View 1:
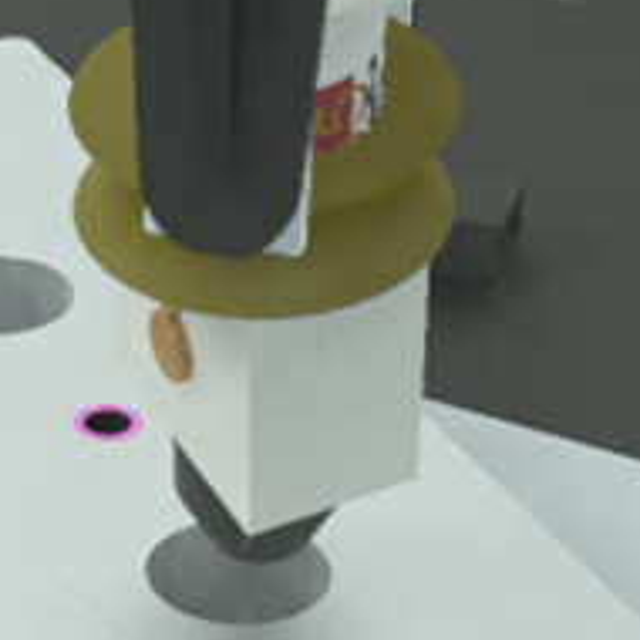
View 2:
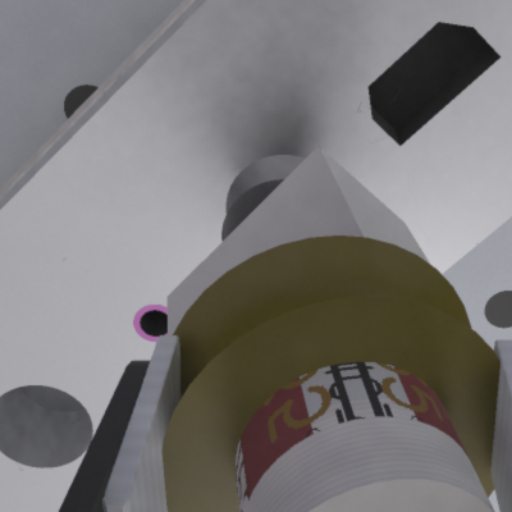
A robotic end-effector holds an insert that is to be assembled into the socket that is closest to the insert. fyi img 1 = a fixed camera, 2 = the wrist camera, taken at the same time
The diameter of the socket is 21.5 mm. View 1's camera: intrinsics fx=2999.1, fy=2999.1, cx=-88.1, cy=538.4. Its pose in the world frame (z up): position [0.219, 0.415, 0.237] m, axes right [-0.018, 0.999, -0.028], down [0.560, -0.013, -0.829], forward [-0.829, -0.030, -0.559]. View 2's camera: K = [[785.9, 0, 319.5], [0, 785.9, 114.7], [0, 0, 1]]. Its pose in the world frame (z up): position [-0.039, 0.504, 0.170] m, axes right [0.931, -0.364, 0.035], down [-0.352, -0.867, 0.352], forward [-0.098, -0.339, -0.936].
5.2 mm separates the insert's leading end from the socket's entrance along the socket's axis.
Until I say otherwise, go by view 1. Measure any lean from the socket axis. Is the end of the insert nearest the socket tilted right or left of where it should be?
right
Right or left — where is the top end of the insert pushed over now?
It is pushed over to the left.
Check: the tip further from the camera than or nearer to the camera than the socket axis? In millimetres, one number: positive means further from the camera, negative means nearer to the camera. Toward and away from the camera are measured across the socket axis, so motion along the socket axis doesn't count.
1.1
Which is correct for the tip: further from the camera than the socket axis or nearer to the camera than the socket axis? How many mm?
further, 1.1 mm
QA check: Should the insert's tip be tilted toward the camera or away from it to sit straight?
The tip should be tilted 9° toward the camera.
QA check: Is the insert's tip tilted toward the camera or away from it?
The tip is tilted 9° away from the camera.
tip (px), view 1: (260, 528)
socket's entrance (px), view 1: (238, 570)
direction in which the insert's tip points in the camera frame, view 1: [0.07, 0.74, 0.67]
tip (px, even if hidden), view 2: (273, 211)
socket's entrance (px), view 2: (283, 207)
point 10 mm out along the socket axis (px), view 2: (283, 234)
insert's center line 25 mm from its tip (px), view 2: (295, 286)
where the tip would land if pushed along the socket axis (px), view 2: (274, 198)
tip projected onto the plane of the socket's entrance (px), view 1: (258, 566)
